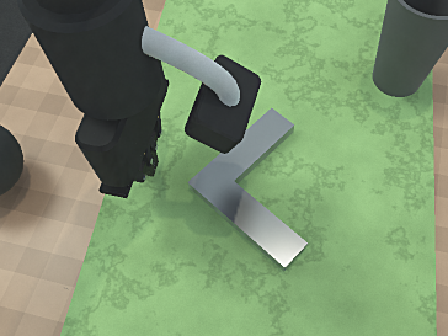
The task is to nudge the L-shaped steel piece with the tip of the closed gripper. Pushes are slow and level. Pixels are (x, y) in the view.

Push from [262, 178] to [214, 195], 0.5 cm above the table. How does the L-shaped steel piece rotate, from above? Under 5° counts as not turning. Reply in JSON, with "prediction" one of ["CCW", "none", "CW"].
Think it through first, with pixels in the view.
In the view, it goes mostly left.
The center of mass is at [249, 184].
The push's line passes through the center of mass.
Pushing left, through the center of mass, slides it with almost no turn.
Answer: {"prediction": "none"}
